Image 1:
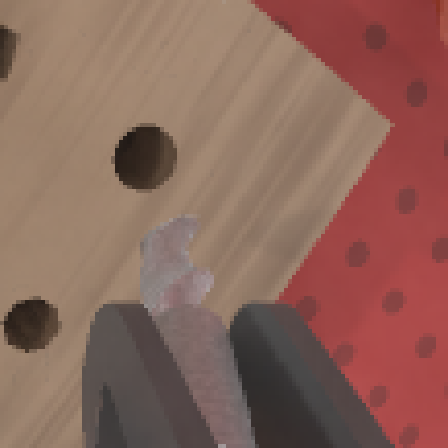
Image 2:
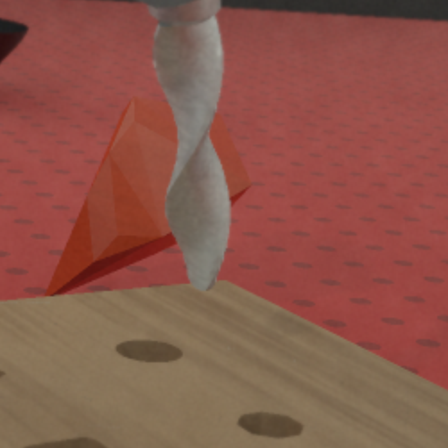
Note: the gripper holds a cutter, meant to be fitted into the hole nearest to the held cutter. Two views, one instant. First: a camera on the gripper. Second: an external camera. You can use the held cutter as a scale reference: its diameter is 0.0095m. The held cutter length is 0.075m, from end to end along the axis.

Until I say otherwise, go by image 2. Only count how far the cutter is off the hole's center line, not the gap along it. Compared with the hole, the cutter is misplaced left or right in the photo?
Right
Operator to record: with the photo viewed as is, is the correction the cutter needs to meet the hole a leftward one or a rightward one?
Leftward
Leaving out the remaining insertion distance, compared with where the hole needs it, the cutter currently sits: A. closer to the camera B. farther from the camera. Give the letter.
A
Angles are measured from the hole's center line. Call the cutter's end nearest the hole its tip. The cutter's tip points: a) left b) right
b
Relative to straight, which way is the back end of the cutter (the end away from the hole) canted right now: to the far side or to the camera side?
Camera side
